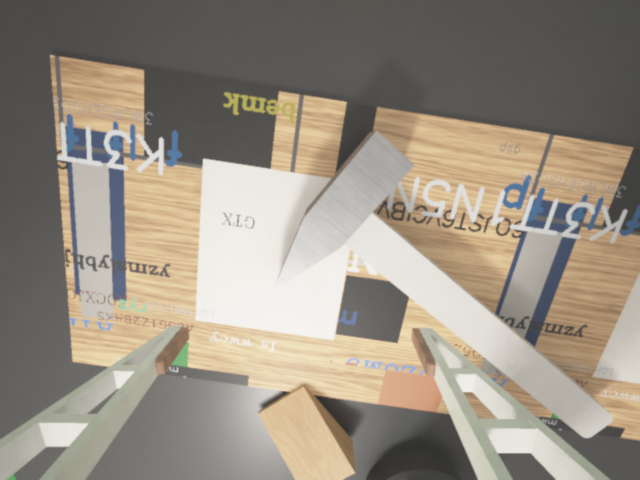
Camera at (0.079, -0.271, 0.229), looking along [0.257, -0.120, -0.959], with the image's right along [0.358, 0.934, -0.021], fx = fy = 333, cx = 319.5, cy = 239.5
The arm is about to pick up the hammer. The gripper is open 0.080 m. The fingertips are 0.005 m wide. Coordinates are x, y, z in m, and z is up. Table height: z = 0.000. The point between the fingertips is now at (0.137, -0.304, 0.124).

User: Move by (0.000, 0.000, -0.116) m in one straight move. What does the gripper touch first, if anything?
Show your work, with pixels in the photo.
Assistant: Path of the gripper's tip: (299, 332) to (312, 241)
Height above the table: 0.124 m to 0.008 m
After 0.102 m, a finger hits the hammer at (374, 250).
Answer: The hammer

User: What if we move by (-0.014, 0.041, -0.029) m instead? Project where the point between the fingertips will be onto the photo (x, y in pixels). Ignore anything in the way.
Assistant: (383, 237)

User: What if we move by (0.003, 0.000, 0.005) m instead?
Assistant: (301, 348)

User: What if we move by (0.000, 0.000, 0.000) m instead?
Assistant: (299, 333)

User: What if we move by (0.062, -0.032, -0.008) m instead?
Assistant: (286, 461)
